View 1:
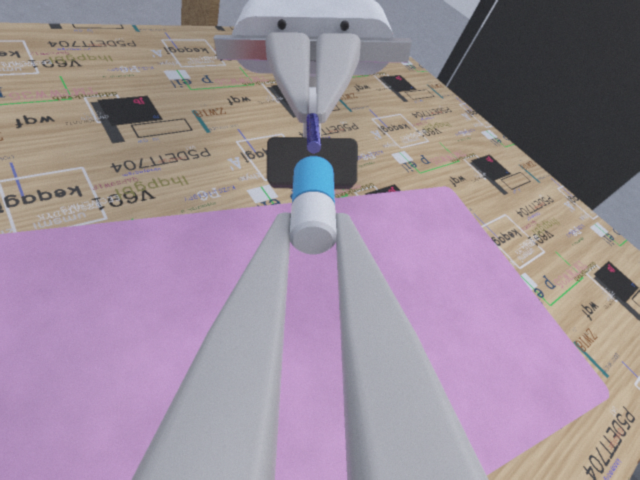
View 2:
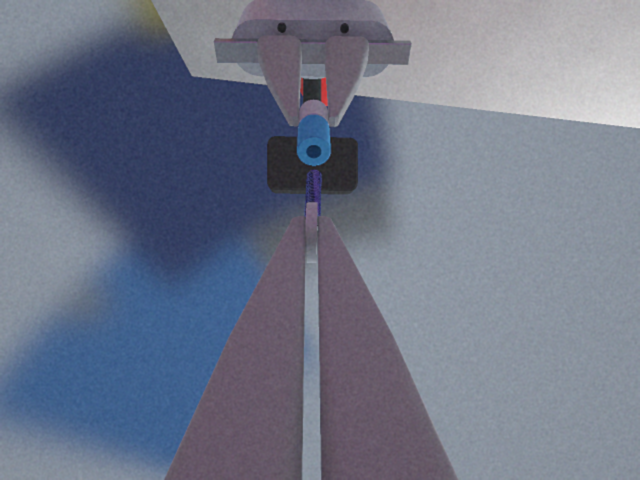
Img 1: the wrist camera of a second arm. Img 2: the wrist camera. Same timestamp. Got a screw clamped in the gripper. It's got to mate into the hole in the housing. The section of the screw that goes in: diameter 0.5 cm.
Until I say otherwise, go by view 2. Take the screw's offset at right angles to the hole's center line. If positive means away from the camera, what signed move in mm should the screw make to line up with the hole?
+1.7 mm

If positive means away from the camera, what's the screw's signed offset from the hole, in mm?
-1.7 mm

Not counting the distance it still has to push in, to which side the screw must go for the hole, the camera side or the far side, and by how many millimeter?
To the far side, 1.7 mm.

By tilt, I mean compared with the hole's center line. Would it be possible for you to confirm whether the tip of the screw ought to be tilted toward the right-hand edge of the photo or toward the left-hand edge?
It ought to be tilted toward the left-hand edge.

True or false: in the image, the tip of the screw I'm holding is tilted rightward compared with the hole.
True

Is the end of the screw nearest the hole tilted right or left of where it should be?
right
